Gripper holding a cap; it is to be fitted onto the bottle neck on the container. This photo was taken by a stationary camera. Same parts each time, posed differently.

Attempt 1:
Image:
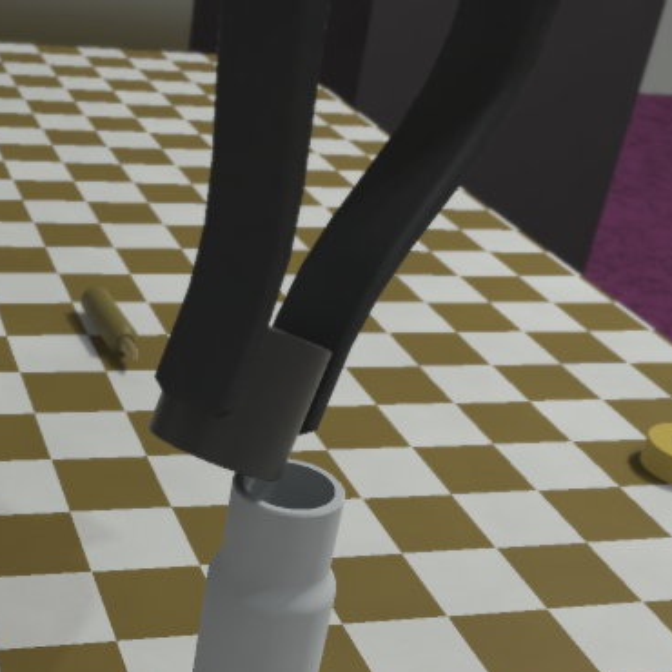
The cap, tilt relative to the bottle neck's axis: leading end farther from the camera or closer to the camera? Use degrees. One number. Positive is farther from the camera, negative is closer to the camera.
-20.9

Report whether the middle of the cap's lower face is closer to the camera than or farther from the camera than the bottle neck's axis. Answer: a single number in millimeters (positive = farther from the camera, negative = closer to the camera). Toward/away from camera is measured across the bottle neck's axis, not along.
-2

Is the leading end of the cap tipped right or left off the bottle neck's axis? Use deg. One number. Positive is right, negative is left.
-12.7

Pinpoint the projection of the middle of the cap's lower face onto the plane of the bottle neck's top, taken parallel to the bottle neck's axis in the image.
[209, 479]

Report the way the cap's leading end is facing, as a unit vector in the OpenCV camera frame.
[-0.36, 0.91, 0.22]

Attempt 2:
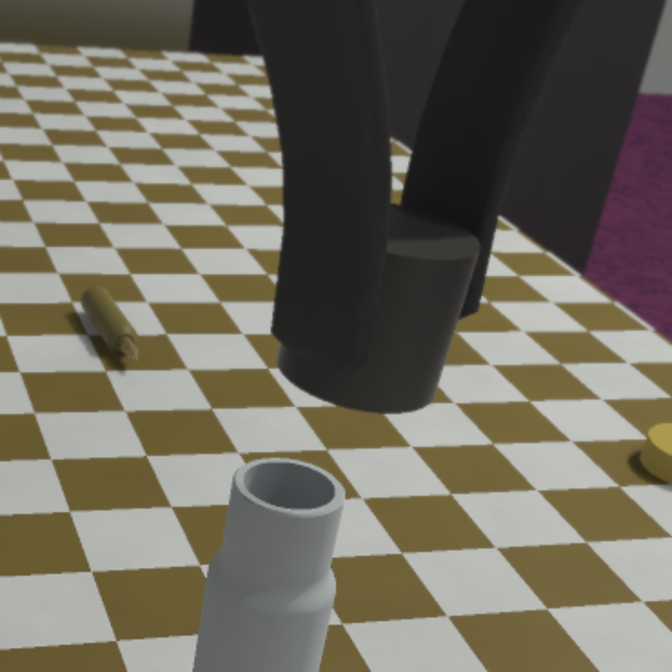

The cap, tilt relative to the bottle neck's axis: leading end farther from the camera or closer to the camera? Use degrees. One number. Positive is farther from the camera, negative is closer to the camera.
-1.2

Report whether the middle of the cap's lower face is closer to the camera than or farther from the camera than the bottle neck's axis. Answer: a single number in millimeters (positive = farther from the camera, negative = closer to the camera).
-17

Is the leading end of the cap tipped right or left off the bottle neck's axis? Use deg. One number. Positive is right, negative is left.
-3.2

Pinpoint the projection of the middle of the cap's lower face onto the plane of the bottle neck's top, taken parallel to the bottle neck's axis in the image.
[321, 540]

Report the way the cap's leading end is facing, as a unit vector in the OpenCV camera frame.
[-0.16, 0.83, 0.53]

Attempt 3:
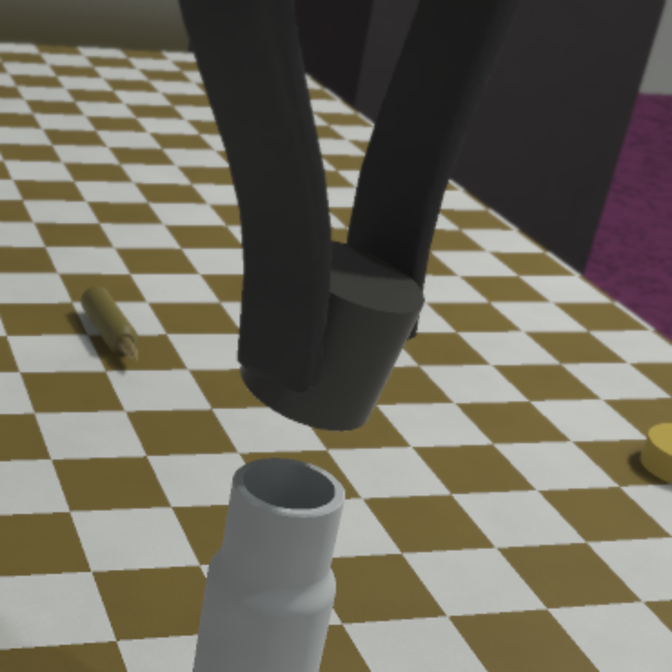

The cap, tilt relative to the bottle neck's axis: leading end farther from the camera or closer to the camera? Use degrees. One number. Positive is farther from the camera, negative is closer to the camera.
1.5

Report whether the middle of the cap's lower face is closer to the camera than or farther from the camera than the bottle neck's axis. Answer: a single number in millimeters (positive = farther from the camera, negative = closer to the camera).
10

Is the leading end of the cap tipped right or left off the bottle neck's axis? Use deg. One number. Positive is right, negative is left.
-12.2

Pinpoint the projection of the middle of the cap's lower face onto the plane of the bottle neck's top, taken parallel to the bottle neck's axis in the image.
[292, 458]

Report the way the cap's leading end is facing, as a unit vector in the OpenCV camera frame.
[-0.30, 0.76, 0.57]

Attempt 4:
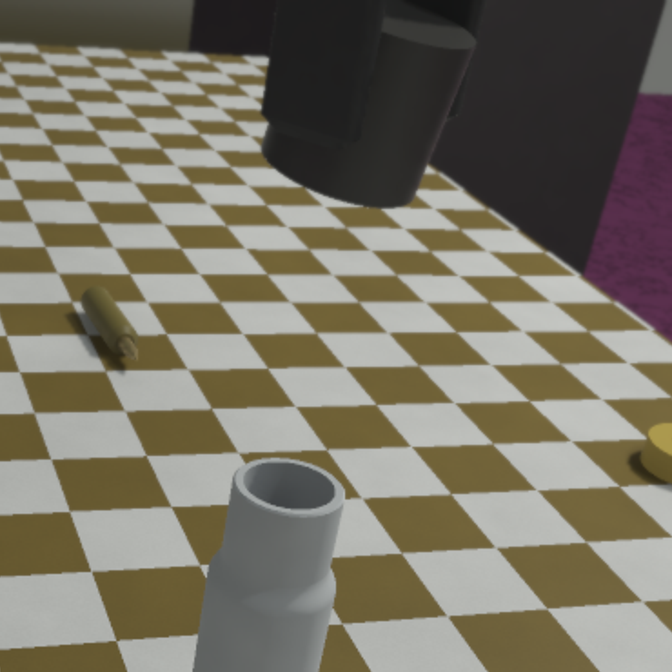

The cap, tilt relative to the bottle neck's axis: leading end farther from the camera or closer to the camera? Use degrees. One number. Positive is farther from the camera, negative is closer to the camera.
2.5

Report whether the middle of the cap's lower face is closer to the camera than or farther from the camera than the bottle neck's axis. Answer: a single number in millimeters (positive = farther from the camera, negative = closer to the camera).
-1

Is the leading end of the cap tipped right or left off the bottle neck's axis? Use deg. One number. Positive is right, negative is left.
-9.5

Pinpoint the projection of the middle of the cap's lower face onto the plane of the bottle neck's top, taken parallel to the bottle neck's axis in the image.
[280, 486]

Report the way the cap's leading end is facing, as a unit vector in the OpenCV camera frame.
[-0.26, 0.77, 0.59]

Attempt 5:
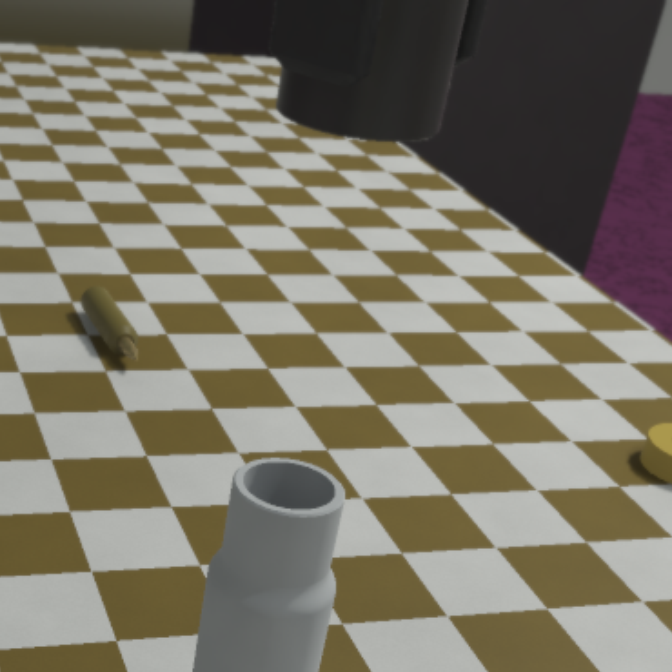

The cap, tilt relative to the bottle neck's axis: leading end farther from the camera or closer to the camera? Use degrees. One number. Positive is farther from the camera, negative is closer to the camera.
0.0

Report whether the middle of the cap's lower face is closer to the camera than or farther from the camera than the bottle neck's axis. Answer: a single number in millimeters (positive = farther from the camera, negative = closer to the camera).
0

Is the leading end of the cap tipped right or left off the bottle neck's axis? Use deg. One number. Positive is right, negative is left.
0.0

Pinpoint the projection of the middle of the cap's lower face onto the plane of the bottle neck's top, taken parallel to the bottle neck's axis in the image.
[289, 485]

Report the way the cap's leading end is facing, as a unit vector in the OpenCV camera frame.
[-0.10, 0.83, 0.54]

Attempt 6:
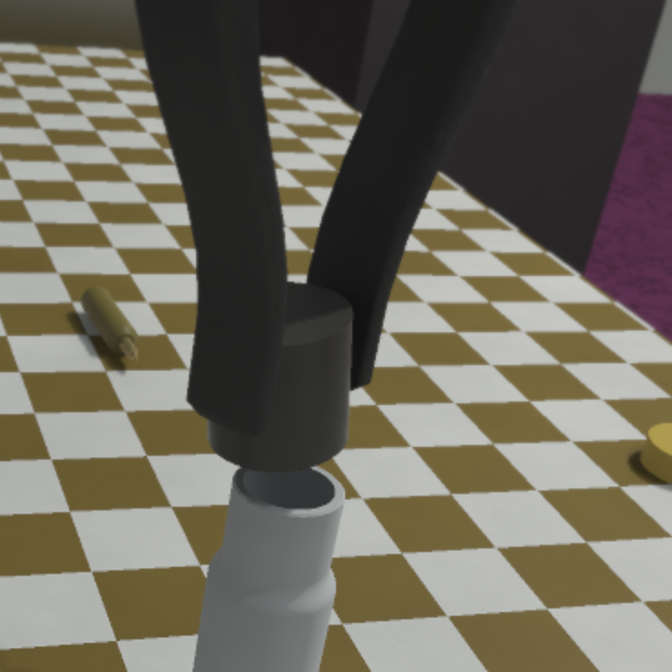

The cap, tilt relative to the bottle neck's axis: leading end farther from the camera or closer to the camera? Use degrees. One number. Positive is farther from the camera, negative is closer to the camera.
4.1

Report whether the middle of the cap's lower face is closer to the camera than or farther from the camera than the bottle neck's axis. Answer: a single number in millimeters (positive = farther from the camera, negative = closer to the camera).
3

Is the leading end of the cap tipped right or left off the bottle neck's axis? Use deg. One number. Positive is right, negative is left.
8.5

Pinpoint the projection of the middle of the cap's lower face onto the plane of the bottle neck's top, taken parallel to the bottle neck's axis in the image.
[271, 473]

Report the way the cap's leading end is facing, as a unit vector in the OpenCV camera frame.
[0.05, 0.81, 0.58]

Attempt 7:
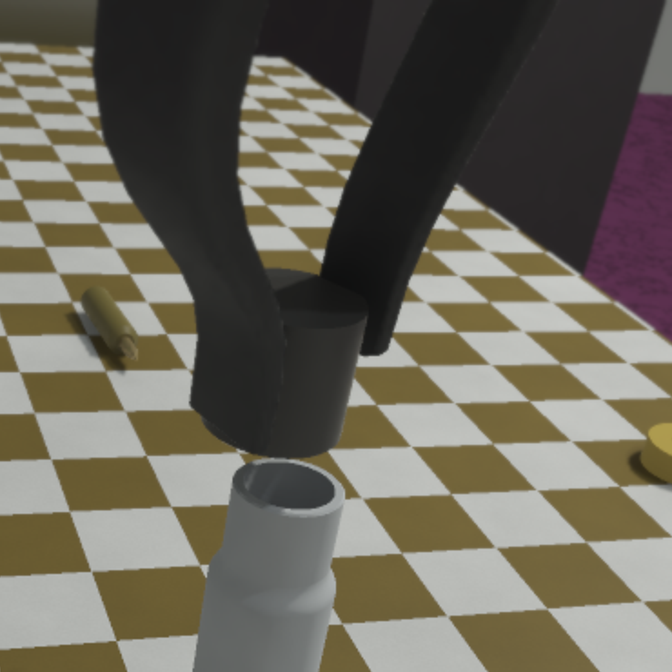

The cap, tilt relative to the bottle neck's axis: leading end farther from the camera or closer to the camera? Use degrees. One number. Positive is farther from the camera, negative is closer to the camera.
0.5

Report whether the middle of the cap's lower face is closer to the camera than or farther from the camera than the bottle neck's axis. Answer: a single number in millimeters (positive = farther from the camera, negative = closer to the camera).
1

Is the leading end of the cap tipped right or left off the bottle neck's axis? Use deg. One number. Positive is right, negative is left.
-0.9

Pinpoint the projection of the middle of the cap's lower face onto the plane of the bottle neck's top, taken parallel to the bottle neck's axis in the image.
[261, 476]

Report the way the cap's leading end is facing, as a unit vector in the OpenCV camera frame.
[-0.12, 0.83, 0.55]

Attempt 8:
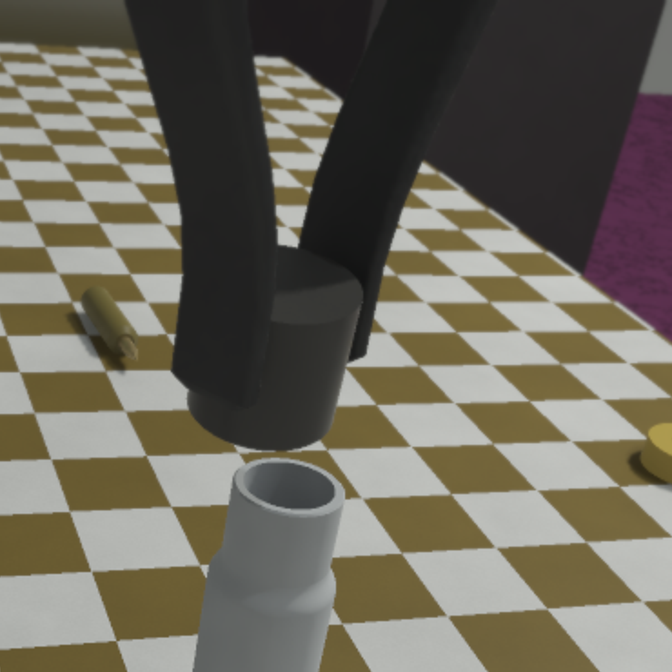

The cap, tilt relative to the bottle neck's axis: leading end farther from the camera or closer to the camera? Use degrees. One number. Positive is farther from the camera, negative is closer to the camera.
7.6

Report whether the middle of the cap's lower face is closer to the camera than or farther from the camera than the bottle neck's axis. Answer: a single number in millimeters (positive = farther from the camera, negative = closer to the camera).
-6

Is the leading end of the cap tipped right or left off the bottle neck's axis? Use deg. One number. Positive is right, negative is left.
-1.6

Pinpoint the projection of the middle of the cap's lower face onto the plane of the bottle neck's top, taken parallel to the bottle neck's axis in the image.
[245, 493]

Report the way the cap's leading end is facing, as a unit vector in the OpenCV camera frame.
[-0.11, 0.75, 0.65]
